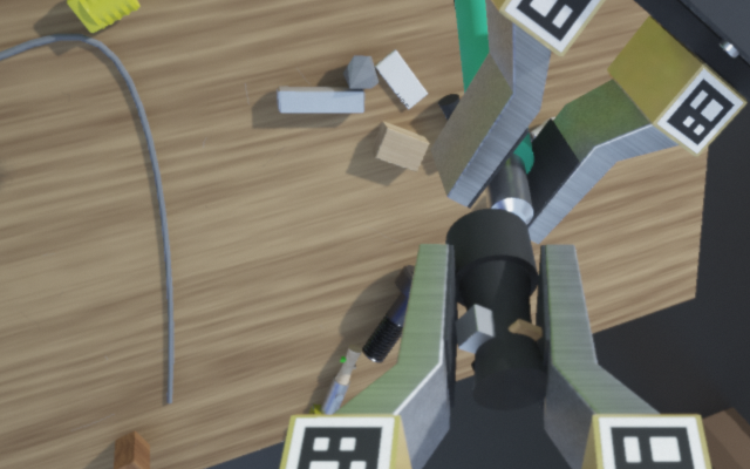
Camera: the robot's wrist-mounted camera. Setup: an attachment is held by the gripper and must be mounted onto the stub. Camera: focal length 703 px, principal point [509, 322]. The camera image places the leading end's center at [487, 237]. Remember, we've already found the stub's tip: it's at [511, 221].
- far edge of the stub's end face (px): [512, 230]
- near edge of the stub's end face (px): [510, 210]
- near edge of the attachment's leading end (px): [482, 207]
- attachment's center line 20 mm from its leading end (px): [499, 309]
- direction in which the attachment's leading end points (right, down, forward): [-0.14, -0.80, 0.59]
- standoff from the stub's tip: 11.0 mm
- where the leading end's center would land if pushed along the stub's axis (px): [483, 202]
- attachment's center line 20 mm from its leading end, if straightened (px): [495, 309]
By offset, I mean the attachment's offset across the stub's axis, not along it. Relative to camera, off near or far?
Near
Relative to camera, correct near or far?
Far
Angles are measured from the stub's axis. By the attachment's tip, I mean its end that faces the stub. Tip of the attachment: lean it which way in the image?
Right
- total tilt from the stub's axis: 2°
